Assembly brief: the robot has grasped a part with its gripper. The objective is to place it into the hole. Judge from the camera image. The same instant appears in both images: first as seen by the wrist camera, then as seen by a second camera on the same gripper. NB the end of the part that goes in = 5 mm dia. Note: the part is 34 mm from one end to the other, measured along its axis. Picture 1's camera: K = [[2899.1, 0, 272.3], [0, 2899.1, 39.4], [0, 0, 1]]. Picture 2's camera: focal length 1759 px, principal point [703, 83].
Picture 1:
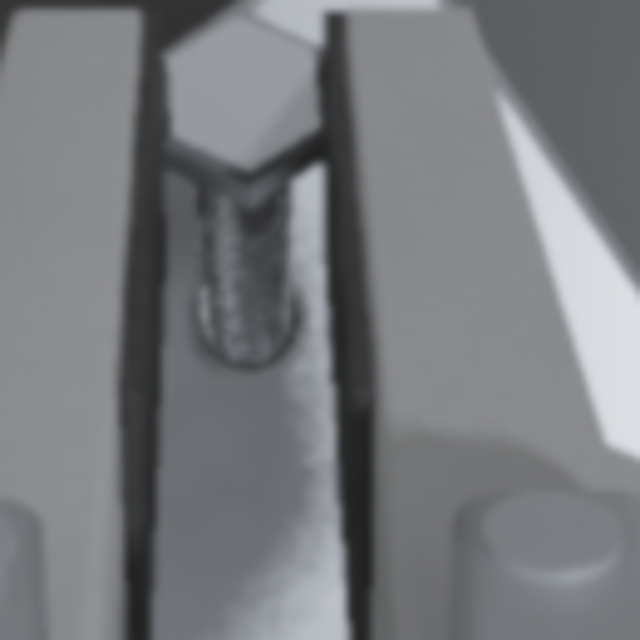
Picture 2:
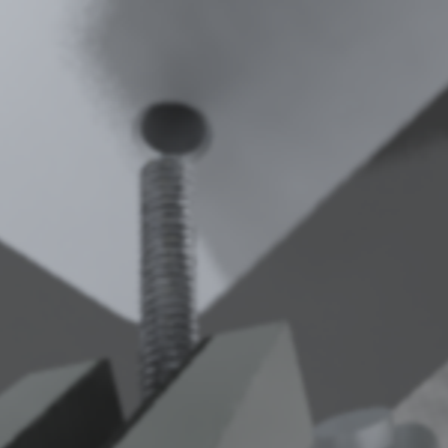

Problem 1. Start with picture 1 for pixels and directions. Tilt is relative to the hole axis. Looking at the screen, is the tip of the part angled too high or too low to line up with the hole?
Too low

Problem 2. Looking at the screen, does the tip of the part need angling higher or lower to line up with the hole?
Higher
